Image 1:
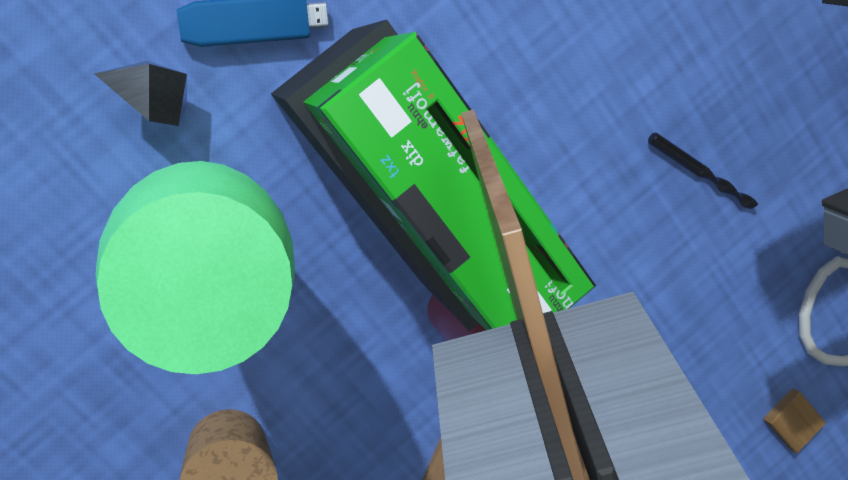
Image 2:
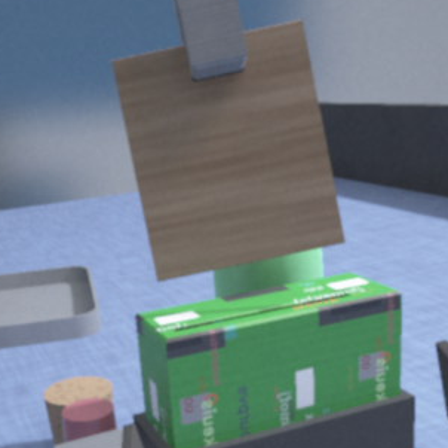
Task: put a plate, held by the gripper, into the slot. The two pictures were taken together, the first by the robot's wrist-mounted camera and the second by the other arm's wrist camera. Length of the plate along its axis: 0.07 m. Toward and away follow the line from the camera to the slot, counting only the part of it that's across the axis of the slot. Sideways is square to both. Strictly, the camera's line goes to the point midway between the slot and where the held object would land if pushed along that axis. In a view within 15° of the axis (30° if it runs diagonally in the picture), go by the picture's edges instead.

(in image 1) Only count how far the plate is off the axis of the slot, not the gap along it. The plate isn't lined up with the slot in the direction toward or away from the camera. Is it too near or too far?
Too near
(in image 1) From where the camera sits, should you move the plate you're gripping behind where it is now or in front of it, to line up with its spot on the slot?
Behind
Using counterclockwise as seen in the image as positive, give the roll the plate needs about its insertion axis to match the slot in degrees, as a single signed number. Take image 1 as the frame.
20
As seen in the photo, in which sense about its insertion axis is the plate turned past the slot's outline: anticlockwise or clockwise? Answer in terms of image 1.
clockwise
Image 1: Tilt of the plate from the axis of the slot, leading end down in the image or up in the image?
up
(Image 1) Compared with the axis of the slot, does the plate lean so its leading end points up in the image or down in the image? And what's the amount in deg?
up, 15 degrees
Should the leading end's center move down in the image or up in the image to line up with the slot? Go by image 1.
up
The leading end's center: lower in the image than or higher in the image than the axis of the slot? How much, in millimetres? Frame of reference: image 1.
lower, 6.9 mm
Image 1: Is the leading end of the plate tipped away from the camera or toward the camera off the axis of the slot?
away
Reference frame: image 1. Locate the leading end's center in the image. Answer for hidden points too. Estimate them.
(499, 231)
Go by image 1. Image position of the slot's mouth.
(502, 201)
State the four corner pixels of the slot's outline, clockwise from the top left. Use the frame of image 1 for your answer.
(427, 109), (437, 101), (570, 285), (561, 293)
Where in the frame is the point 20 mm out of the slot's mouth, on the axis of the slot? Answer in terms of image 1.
(532, 214)
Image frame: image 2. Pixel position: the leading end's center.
(250, 262)
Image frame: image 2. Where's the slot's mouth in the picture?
(264, 310)
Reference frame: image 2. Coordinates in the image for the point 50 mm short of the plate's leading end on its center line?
(219, 106)
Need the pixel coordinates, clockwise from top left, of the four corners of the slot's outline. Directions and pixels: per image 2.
(172, 327), (344, 292), (350, 295), (176, 330)
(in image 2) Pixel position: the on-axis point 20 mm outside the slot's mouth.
(261, 248)
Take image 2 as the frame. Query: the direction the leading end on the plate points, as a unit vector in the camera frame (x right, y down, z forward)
[0.20, 0.98, 0.06]
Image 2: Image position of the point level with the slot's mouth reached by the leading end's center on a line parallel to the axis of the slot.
(252, 304)
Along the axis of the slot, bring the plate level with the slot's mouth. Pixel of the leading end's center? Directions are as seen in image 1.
(480, 220)
